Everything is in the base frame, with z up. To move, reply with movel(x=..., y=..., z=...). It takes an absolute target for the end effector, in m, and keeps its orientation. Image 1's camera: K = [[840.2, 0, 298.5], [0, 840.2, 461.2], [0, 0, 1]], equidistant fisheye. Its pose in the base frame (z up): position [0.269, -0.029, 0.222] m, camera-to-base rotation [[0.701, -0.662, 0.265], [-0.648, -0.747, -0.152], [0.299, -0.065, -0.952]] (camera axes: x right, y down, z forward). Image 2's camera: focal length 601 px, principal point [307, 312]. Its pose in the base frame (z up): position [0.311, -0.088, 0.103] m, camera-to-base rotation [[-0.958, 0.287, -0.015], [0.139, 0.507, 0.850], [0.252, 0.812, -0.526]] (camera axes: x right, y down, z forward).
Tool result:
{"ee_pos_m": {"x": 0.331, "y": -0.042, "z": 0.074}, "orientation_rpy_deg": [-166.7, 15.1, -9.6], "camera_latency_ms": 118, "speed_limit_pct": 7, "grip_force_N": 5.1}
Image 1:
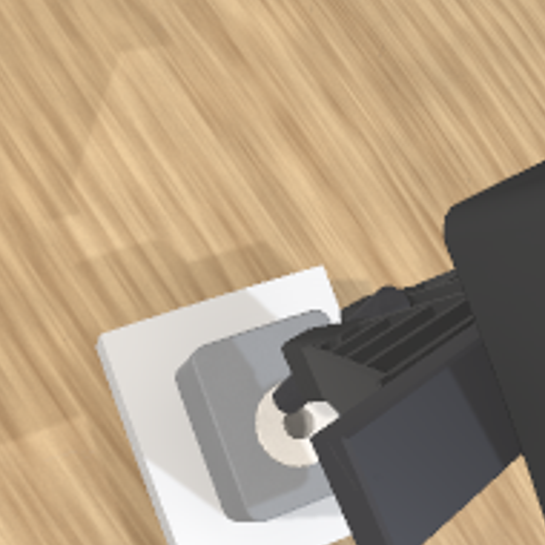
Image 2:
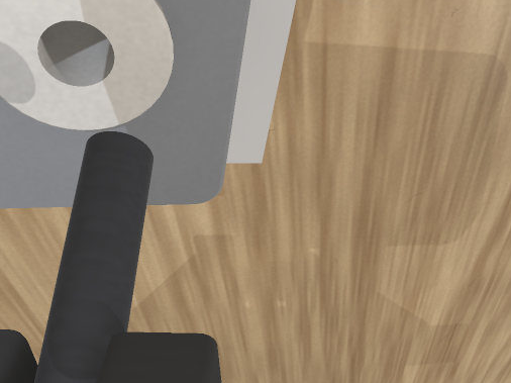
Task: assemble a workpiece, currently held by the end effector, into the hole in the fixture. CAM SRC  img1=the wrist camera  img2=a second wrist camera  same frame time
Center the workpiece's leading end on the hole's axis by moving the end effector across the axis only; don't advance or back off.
movel(x=0.332, y=-0.048, z=0.074)
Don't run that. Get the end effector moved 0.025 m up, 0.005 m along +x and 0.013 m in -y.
movel(x=0.336, y=-0.055, z=0.099)
